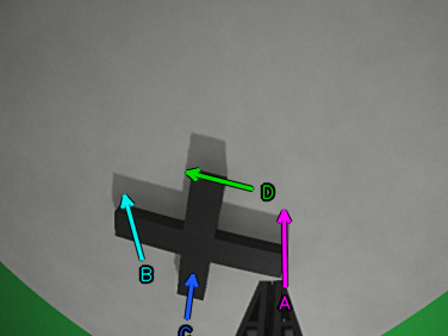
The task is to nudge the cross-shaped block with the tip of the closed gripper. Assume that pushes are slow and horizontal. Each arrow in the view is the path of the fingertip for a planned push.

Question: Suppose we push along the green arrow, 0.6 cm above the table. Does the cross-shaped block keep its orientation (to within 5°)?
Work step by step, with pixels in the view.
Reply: The push goes from (251, 188) to (187, 172).
In the view, it goes mostly left.
The center of mass is at (198, 242).
The push's line passes above the center of mass.
Pushing left, above the center of mass, turns it counterclockwise.
Answer: No
